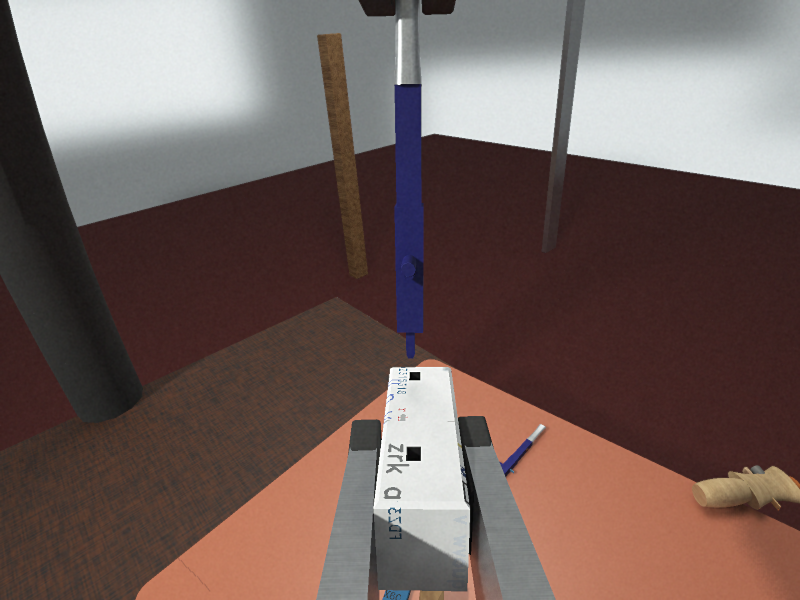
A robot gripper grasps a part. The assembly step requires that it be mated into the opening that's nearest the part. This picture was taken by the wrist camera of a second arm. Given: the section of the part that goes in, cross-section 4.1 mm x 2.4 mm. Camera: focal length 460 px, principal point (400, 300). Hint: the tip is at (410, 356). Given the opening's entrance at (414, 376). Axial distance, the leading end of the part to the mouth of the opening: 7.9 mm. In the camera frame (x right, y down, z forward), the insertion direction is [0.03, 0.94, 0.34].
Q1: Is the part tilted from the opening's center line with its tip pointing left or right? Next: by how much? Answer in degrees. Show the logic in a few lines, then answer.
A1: Tip at (410, 356)
50 mm back along its center line: (409, 174)
If it were straight, that would be at (407, 174)
The difference has a component of 2.0 px right
At about 4.07 px/mm, that's 2.0 / 4.07 = 0.5 mm
Its rear end leans asin(0.5 / 50) = 1° that way, so its tip points left
Answer: Left, 1 degree
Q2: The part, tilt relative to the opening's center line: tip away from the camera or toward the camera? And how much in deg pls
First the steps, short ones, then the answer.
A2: If it were straight, the part would be seen about 63° from end-on
It's seen about 63° from end-on
Its rear end leans 63 - 63 = 0°
Answer: 0 degrees
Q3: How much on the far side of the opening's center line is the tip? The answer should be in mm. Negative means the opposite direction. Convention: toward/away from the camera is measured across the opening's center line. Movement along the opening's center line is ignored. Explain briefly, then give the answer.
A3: Tip at (410, 356), opening at (414, 376)
Gap along the axis ≈ 7.9 mm
Pushed straight in, it lands at (411, 381)
Its miss has a component of 5.1 px toward the camera
Scale that way ≈ 1.73 px/mm
Offset = 5.1 / 1.73 = 2.9 mm
Answer: -2.9
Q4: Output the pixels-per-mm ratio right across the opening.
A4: 3.4
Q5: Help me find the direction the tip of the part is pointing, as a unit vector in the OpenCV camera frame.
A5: [0.02, 0.94, 0.34]
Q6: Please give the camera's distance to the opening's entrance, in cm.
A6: 13.8 cm
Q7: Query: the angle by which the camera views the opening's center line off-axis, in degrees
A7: 61 degrees
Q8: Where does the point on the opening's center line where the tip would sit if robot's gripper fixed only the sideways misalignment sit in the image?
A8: (414, 352)
